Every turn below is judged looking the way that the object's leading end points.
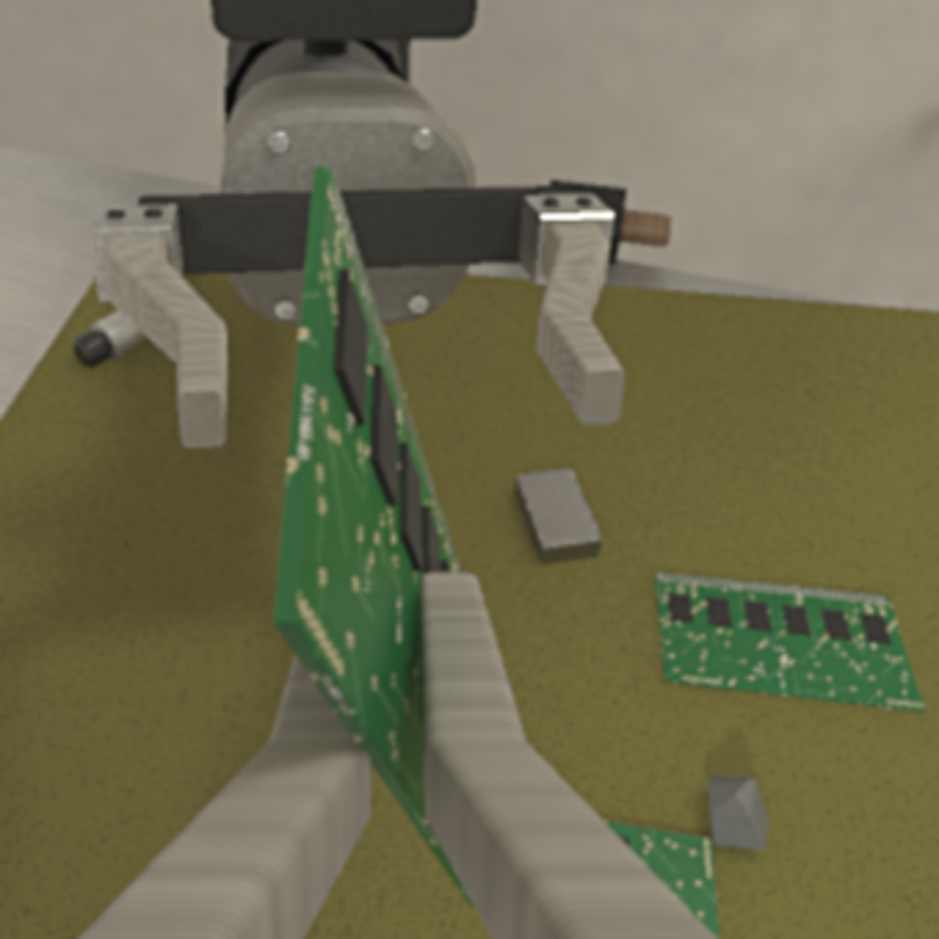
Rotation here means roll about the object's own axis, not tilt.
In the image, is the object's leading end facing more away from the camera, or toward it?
Away
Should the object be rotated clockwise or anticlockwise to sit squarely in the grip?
Clockwise
